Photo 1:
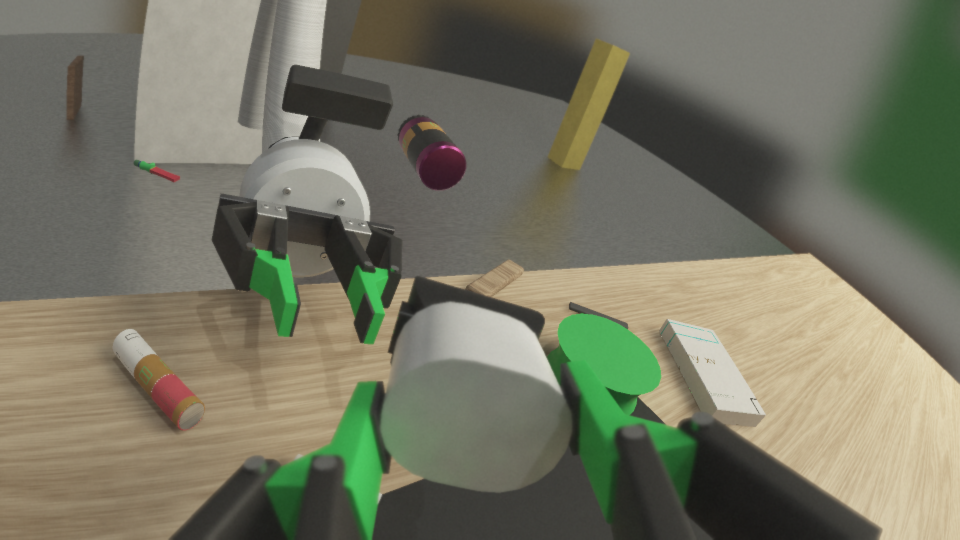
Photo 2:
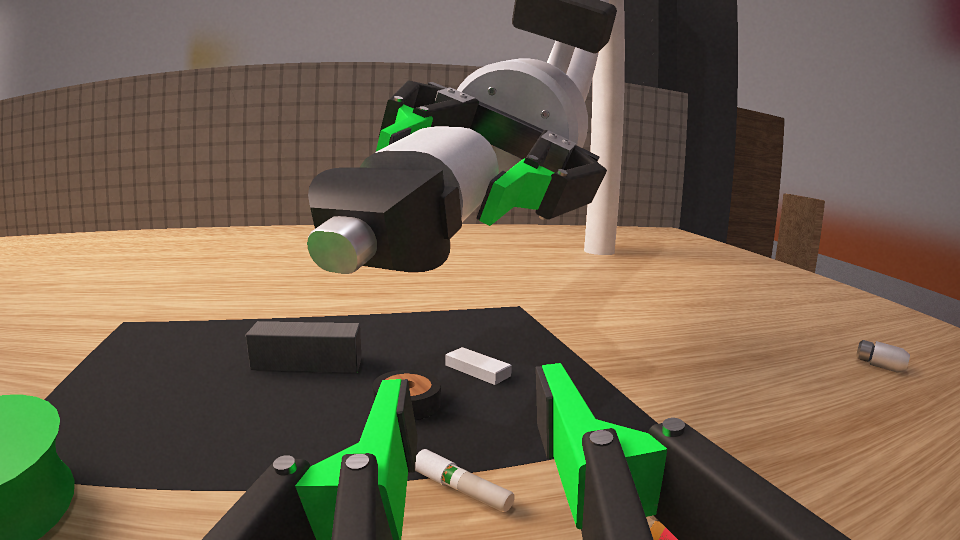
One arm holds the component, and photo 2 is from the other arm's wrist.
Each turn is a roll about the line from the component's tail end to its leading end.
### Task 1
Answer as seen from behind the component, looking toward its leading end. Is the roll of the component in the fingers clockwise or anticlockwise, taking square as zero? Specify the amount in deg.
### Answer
23° clockwise
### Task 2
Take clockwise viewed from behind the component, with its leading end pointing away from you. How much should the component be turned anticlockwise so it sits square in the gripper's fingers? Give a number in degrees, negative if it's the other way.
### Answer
+23
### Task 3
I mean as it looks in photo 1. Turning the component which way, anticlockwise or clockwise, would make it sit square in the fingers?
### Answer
Anticlockwise
